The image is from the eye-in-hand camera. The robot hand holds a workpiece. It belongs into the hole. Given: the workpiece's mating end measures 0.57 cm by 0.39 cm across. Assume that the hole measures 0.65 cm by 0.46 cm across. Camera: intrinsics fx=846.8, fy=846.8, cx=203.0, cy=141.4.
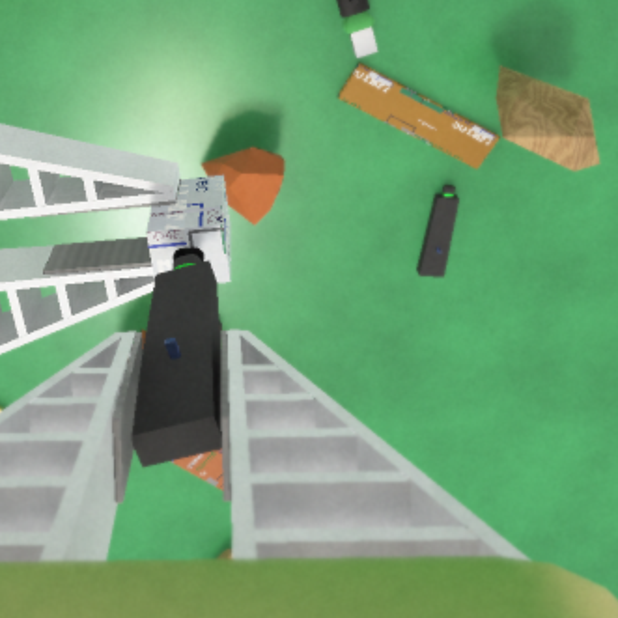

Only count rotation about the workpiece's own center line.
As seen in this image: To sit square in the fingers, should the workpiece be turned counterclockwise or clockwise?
clockwise
